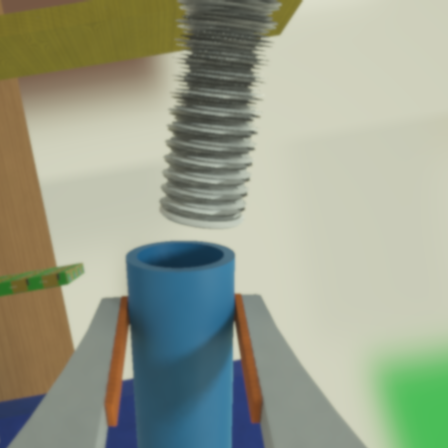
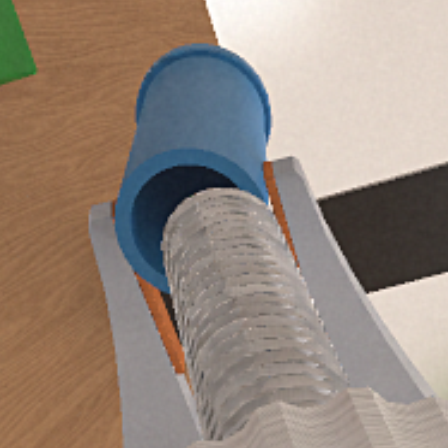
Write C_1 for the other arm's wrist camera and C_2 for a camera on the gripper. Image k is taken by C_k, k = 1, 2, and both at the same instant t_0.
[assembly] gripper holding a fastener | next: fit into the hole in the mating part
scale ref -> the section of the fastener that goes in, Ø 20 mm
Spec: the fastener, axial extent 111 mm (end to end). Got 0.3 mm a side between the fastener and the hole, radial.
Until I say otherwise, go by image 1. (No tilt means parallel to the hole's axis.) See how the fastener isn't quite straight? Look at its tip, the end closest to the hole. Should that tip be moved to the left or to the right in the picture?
Right

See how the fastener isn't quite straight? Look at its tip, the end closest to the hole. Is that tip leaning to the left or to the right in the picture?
Left

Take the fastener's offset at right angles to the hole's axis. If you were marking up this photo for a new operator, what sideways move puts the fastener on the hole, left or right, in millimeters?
Left, 4.9 mm

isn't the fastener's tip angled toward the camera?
no

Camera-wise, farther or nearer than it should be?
Nearer

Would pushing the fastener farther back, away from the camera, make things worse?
No

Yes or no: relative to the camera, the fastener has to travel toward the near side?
No
